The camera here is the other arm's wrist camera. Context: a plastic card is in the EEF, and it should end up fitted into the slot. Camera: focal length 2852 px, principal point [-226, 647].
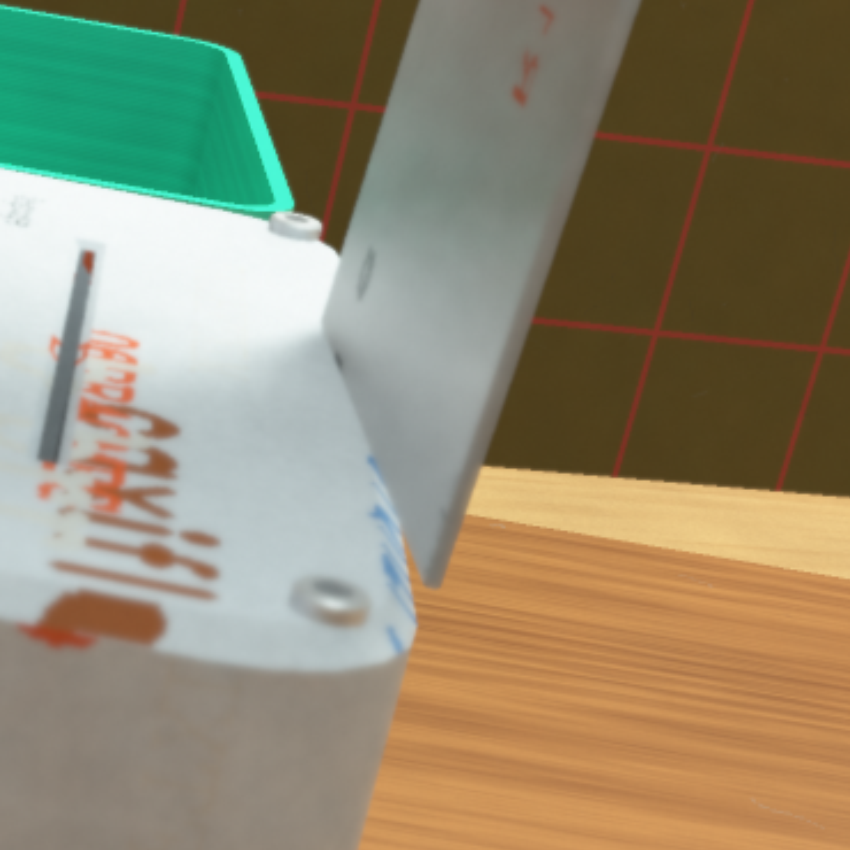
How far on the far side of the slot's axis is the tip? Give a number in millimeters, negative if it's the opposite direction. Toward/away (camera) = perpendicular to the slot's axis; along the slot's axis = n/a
-10.7

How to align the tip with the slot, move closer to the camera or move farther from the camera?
Farther

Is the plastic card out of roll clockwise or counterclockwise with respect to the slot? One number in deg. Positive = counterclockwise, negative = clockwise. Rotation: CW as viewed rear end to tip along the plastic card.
4

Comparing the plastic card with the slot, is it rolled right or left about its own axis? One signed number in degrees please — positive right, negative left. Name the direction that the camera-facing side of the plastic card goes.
4

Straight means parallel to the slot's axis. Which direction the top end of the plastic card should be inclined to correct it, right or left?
It should be inclined to the left.

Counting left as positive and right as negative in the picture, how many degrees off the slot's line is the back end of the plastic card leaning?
-4°

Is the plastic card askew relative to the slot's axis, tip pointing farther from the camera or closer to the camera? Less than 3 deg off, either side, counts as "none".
none

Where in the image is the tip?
[370, 438]

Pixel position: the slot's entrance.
[71, 336]

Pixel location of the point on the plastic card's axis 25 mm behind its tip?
[497, 45]

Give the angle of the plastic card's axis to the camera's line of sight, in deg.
75 deg

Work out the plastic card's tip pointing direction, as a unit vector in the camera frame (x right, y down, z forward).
[-0.22, 0.90, 0.37]

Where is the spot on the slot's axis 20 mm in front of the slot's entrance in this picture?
[132, 38]

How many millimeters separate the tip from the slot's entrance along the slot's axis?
0.4 mm

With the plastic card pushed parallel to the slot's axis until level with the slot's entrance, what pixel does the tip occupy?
[368, 445]

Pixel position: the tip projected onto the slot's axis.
[72, 330]

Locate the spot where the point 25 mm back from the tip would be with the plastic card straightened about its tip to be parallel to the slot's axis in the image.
[470, 40]
